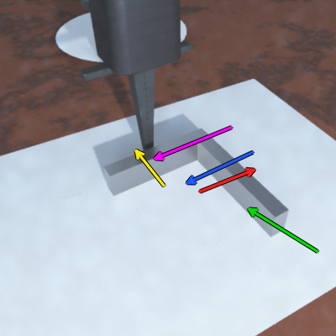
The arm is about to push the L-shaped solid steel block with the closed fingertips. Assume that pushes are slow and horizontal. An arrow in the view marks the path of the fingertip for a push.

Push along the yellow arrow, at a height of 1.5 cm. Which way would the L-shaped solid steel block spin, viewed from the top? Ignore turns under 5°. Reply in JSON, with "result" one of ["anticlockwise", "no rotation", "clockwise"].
{"result": "clockwise"}
